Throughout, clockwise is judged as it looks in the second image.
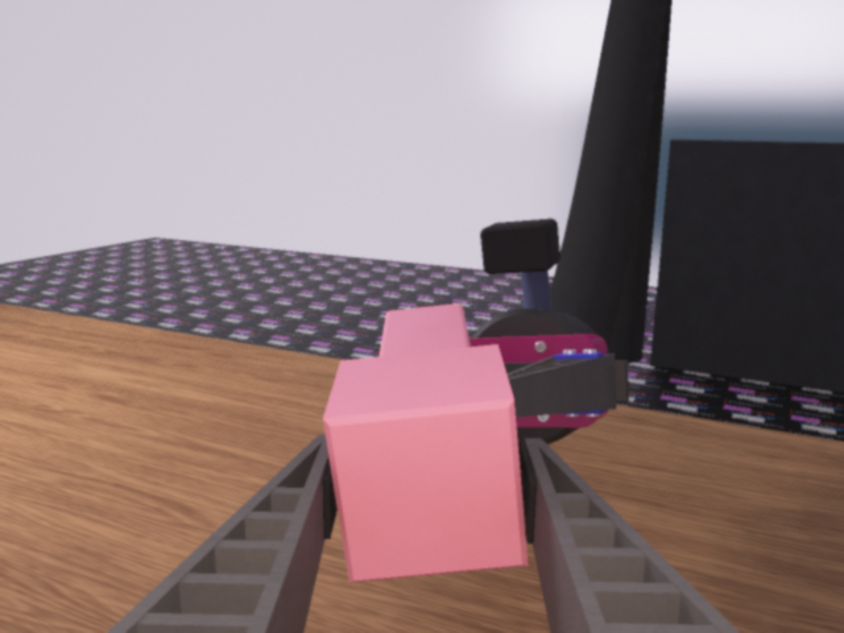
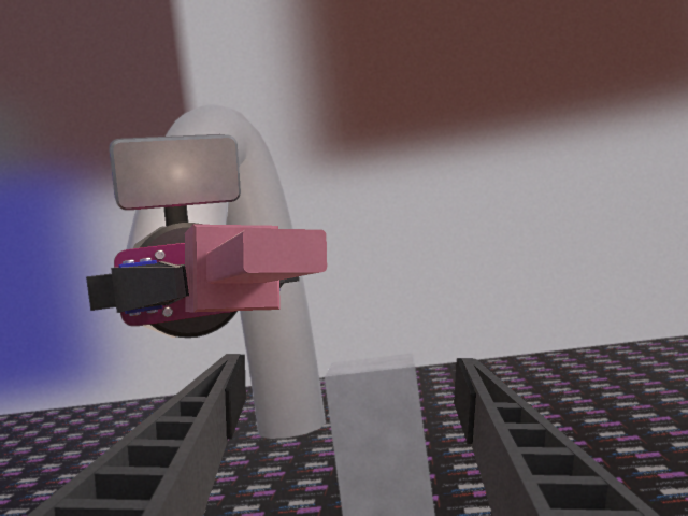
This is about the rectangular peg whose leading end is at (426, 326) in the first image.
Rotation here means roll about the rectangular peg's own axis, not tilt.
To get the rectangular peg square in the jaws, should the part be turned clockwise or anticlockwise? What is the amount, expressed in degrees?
7 degrees anticlockwise
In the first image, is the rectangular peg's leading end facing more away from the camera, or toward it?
Away
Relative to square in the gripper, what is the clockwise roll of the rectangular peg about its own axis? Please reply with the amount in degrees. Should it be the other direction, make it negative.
+7
